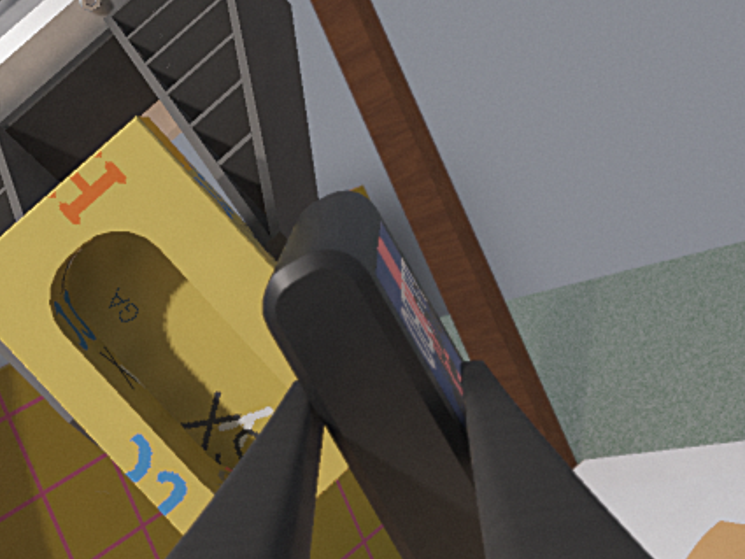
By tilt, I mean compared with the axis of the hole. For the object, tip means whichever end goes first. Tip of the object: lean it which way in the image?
Left
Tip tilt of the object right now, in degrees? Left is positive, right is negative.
-6°
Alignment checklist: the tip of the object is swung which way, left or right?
right
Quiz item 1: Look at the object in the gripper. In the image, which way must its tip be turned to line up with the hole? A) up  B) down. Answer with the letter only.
B
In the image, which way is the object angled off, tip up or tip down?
Tip up
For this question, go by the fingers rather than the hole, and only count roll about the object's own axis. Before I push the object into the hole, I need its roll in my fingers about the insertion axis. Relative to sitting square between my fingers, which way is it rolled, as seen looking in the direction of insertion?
Counterclockwise
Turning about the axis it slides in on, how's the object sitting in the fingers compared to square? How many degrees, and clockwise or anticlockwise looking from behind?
23 degrees anticlockwise
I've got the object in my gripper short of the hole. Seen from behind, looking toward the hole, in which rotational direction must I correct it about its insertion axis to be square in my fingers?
Clockwise
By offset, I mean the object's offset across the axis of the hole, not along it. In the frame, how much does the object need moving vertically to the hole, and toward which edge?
7.6 mm, toward the bottom edge
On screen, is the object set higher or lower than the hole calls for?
higher
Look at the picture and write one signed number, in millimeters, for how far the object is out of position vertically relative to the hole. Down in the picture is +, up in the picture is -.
-7.6 mm
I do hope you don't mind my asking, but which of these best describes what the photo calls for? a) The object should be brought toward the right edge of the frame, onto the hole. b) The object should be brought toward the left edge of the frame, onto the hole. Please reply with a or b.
b
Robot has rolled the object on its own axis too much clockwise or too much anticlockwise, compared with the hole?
clockwise
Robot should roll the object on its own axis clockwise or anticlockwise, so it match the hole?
anticlockwise
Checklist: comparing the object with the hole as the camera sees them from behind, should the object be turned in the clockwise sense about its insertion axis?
No
